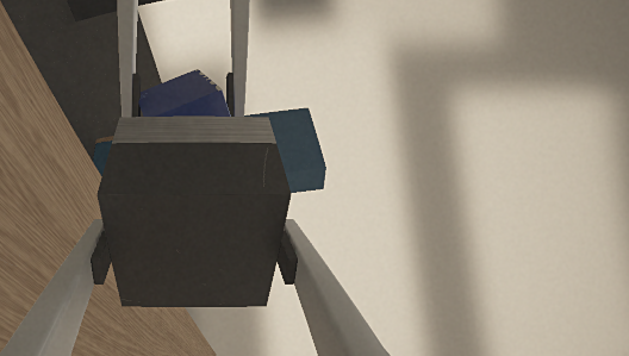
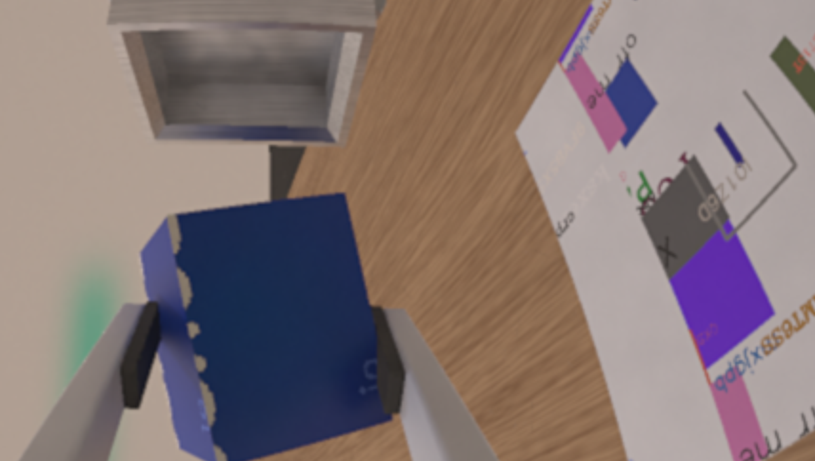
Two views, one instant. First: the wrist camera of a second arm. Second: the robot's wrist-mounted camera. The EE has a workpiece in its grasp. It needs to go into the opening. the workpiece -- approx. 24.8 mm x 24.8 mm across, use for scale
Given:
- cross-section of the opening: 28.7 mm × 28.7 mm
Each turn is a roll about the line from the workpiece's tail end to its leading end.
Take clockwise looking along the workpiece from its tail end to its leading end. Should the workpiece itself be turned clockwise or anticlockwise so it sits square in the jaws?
Anticlockwise
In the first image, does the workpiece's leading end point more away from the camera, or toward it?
Toward
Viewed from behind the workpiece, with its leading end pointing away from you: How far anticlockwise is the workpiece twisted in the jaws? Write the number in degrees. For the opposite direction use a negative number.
-19
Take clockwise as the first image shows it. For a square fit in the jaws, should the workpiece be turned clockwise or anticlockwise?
Clockwise
